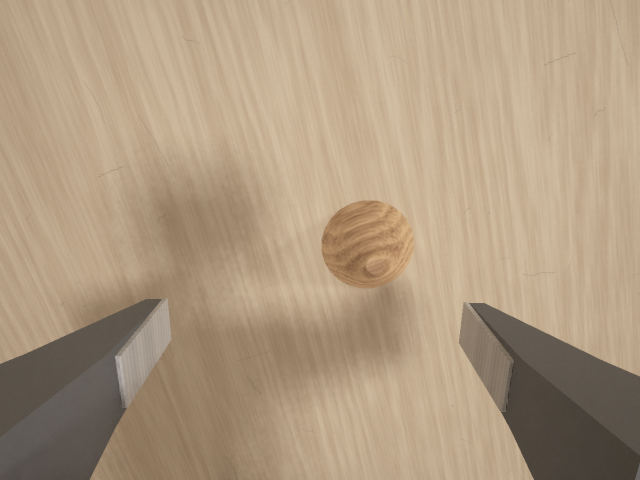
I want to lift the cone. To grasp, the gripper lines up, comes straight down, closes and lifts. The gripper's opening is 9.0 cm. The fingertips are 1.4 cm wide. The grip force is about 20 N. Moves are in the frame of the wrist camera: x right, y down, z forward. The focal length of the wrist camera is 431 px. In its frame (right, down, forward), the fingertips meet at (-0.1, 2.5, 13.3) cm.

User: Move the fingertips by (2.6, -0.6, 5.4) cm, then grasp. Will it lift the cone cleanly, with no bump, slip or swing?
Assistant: No.

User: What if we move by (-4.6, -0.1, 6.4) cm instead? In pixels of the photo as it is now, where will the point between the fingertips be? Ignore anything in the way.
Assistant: (215, 291)

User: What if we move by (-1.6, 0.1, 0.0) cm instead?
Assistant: (264, 322)

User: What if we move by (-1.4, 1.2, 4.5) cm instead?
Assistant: (281, 330)

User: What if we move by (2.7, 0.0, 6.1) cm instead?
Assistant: (376, 295)
